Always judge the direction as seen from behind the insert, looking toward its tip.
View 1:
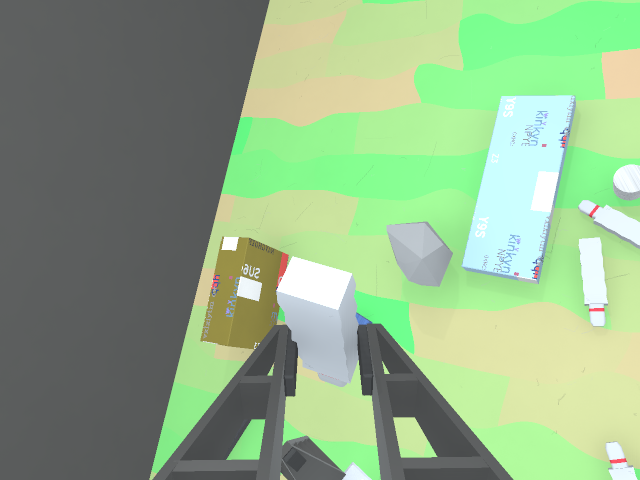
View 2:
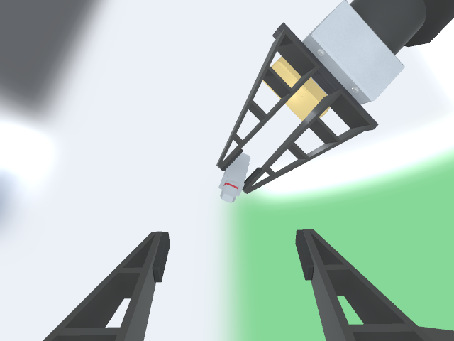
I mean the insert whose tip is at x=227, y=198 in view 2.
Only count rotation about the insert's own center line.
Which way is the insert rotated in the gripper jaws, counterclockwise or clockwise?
clockwise

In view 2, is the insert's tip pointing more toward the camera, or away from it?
toward
